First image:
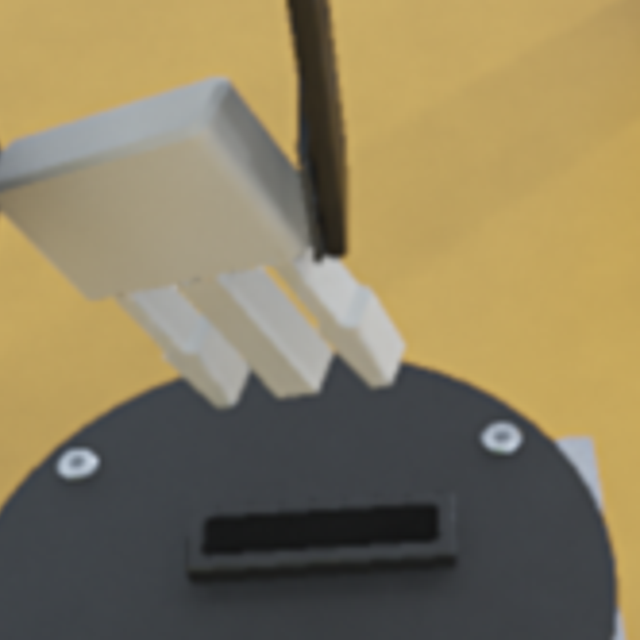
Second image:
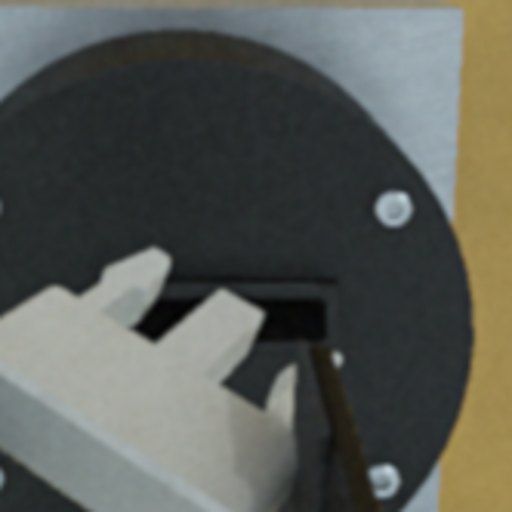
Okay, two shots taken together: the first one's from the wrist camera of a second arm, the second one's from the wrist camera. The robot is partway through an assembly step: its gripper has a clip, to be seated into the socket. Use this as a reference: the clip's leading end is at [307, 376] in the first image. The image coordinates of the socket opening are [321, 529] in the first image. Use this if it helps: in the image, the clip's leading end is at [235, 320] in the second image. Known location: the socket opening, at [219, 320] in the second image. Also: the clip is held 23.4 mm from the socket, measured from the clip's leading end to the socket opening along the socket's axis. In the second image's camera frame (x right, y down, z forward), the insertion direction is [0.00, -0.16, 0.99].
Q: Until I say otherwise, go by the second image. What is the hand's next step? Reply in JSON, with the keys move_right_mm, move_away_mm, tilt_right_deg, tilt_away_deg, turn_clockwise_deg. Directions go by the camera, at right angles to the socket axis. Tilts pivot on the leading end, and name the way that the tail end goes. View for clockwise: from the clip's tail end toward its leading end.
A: {"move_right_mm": -2.4, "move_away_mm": 9.6, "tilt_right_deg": 26, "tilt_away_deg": 7, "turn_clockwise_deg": -21}

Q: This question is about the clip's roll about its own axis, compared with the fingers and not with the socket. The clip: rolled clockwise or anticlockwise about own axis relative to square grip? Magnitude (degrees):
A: 21° clockwise
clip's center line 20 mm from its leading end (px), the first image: [227, 285]
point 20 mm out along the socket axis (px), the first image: [306, 441]
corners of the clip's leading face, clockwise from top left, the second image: [152, 246], [342, 356], [322, 398], [136, 287]
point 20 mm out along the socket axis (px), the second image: [229, 372]
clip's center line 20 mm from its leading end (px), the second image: [180, 371]
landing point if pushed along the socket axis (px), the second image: [222, 265]
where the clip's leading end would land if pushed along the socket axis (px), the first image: [324, 481]
